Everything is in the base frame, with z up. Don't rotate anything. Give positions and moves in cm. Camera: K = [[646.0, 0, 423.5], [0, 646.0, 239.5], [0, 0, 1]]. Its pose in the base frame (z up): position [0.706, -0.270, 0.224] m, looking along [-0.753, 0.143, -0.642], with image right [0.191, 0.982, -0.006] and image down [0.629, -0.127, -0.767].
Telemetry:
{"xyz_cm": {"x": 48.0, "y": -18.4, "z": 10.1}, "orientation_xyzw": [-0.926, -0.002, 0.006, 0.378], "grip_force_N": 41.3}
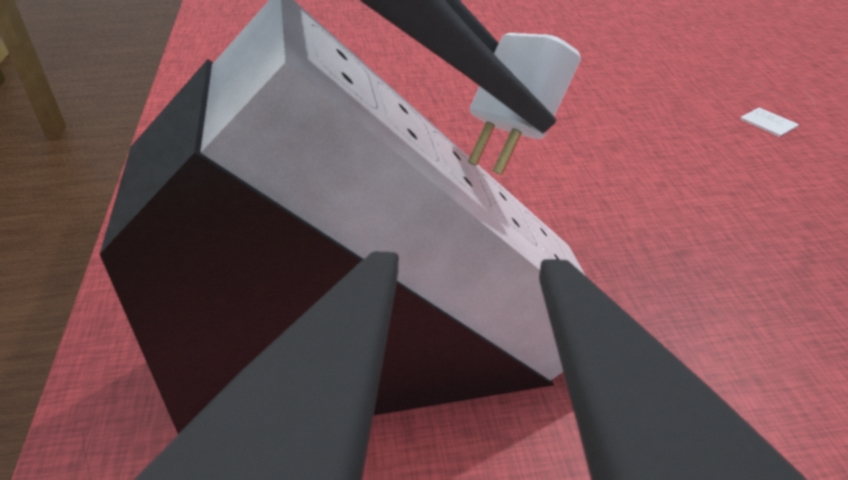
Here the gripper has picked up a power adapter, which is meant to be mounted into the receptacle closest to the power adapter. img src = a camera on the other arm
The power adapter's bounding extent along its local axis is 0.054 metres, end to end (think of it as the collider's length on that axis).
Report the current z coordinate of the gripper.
10.1
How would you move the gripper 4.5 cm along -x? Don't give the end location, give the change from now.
{"x": -4.5, "y": 0.0, "z": 0.0}
